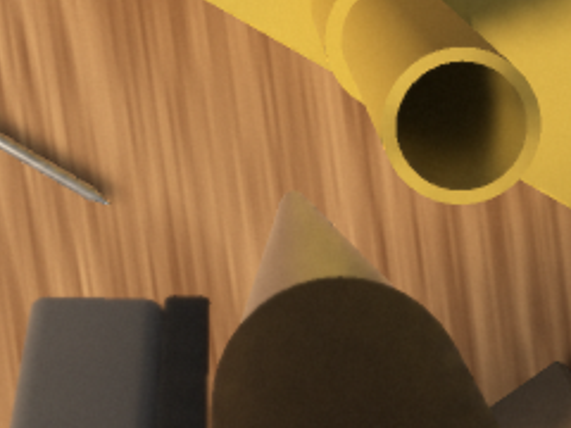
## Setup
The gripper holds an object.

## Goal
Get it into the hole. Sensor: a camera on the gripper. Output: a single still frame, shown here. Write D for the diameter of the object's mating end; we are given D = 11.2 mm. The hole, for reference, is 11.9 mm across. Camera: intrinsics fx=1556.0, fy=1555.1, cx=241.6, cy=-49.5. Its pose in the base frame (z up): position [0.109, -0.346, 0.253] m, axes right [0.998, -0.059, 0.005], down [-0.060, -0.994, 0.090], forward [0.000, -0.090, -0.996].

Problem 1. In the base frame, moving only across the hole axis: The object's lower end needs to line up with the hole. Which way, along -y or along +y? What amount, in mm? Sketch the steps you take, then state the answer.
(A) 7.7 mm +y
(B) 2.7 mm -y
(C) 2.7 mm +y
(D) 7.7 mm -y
Move right ≈ 15.6 mm, along [1.00, -0.06, 0.00]
Move down in the image ≈ -3.6 mm, along [-0.06, -1.00, 0.00]
y: 15.6 × -0.06 + -3.6 × -1.0 = 2.7 mm
=> C
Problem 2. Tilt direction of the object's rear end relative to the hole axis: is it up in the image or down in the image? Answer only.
up
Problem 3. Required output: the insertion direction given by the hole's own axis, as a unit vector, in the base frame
[0.00, 0.00, -1.00]
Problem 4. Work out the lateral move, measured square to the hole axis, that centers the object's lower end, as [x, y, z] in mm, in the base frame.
[15.8, 2.7, 0.0]
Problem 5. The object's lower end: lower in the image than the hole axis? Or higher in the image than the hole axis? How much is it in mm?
3.6 mm lower
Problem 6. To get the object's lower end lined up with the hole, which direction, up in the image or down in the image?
up
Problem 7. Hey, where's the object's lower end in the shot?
(294, 204)
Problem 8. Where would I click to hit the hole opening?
(461, 126)
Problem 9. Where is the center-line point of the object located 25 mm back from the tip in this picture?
(309, 272)
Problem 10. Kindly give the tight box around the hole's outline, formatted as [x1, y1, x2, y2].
[396, 61, 526, 190]
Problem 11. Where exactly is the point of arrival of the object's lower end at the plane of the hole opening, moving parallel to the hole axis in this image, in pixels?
(288, 165)
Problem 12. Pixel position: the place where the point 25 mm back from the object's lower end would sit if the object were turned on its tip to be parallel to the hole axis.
(308, 301)
